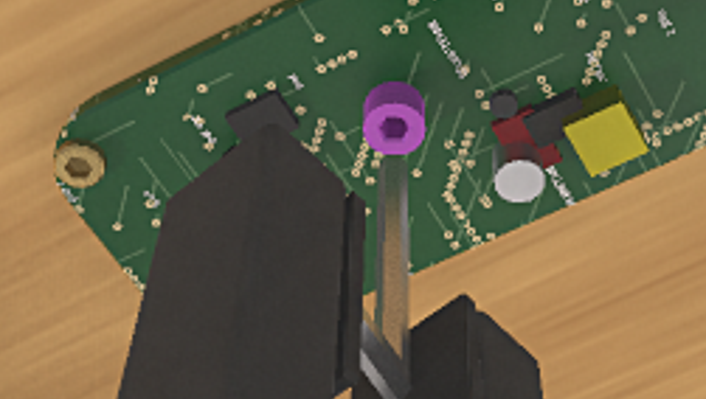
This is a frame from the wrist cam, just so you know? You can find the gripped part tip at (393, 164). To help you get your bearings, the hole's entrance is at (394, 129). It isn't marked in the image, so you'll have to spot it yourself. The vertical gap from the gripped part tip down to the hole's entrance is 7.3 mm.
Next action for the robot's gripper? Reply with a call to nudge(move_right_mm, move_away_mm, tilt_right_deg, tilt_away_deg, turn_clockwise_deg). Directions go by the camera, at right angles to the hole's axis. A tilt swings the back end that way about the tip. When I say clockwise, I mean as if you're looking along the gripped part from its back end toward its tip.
nudge(0.1, 0.0, 0, 0, 0)
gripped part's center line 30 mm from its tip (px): (391, 340)
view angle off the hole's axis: 32°
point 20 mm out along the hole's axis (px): (393, 230)
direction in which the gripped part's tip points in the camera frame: [0.00, -0.45, 0.89]
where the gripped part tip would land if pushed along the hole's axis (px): (393, 130)
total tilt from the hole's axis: 0°
